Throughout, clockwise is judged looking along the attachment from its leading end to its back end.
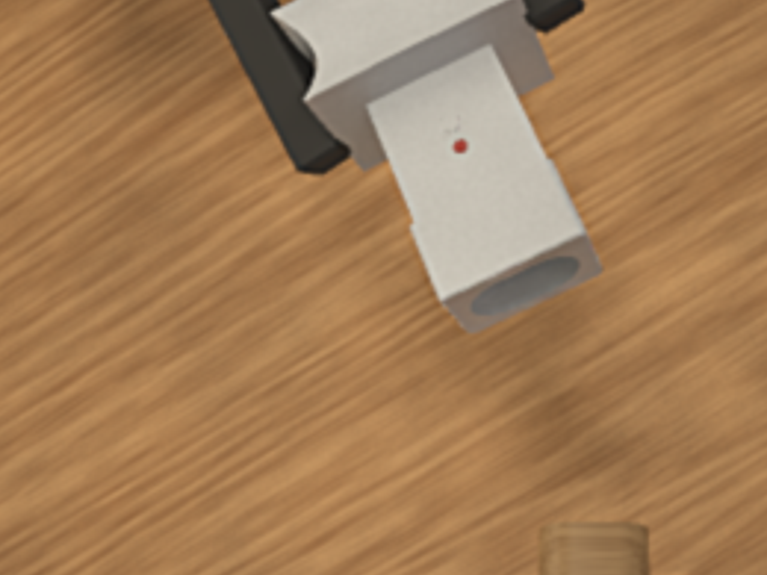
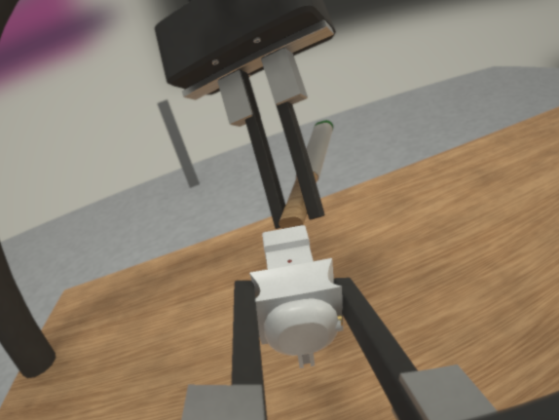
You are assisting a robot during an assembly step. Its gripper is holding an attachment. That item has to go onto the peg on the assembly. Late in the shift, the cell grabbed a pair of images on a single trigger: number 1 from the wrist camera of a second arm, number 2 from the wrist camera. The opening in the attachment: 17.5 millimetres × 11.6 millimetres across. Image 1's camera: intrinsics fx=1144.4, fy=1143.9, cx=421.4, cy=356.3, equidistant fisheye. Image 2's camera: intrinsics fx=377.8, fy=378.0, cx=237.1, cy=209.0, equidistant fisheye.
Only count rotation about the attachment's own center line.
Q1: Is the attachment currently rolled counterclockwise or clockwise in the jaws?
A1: clockwise
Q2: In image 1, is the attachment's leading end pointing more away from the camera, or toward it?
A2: toward
